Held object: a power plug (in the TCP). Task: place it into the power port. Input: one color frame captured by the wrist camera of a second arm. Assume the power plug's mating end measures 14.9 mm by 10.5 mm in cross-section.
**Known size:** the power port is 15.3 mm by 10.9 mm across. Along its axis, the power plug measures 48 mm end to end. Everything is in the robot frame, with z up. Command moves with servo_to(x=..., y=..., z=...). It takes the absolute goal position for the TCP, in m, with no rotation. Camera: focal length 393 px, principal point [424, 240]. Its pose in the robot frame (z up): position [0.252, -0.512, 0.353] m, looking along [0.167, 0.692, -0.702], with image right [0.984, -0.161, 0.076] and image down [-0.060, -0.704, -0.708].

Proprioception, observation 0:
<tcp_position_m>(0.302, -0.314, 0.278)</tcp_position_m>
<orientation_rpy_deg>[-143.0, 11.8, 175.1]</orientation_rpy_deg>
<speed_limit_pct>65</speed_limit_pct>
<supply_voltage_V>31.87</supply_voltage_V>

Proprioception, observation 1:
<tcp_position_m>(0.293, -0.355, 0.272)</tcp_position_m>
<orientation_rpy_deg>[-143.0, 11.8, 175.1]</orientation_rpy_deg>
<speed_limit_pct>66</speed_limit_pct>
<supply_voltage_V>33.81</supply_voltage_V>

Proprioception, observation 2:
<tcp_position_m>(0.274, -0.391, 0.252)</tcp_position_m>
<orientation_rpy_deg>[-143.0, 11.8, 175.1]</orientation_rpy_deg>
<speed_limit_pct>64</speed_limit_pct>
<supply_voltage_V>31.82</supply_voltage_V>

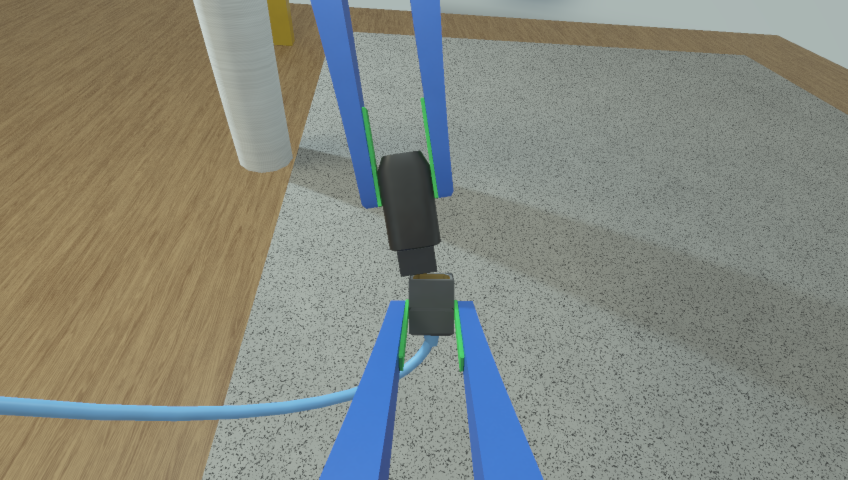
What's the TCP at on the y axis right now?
-0.391
